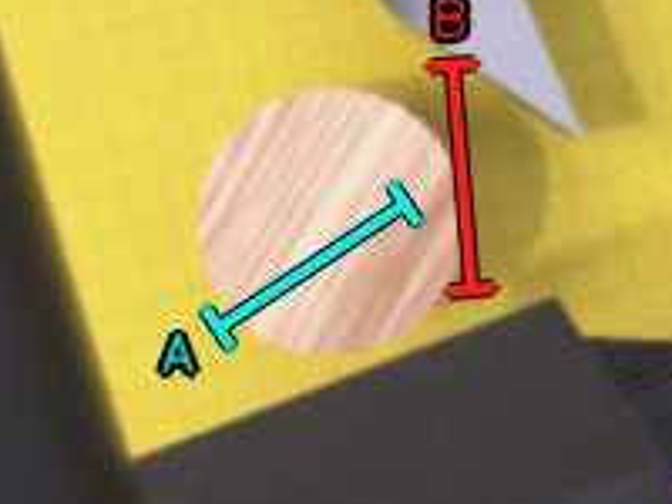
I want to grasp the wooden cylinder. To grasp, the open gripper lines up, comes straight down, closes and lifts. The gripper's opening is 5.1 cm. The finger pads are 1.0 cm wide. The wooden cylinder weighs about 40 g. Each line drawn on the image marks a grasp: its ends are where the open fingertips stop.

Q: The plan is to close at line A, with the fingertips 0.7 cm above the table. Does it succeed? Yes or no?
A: No
